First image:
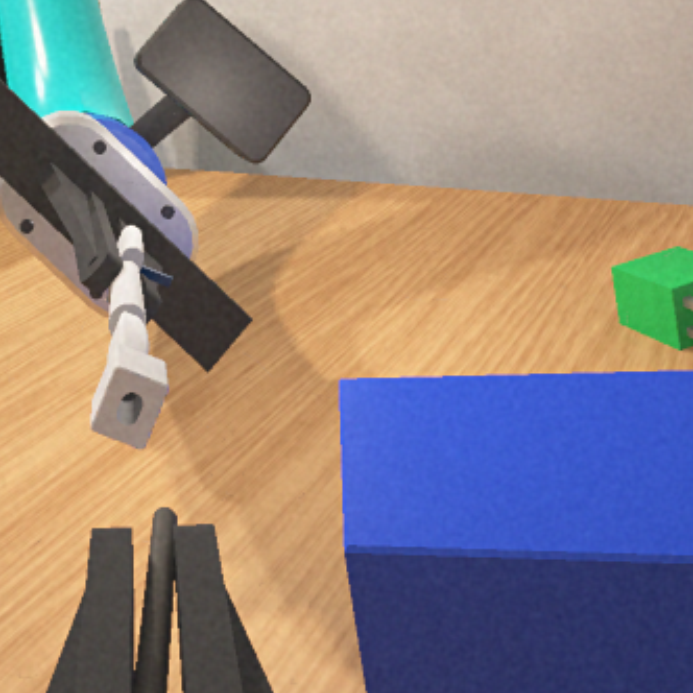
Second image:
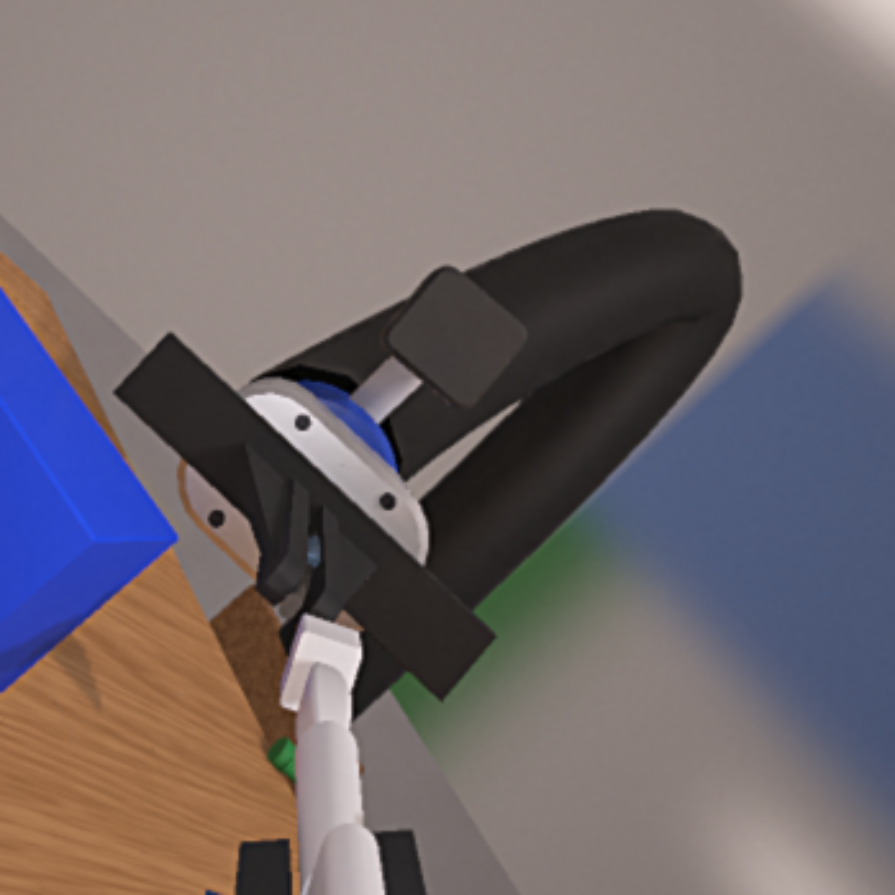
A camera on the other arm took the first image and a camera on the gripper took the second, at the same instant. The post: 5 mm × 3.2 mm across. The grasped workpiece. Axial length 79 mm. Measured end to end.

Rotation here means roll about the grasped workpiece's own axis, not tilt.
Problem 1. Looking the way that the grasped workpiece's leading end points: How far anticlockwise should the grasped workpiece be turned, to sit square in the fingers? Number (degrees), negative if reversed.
21
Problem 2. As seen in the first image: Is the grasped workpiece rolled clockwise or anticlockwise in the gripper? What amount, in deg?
21° anticlockwise
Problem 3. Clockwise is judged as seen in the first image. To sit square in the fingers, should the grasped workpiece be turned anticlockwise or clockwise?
clockwise
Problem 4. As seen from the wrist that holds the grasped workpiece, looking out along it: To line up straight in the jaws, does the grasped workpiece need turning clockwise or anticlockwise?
anticlockwise
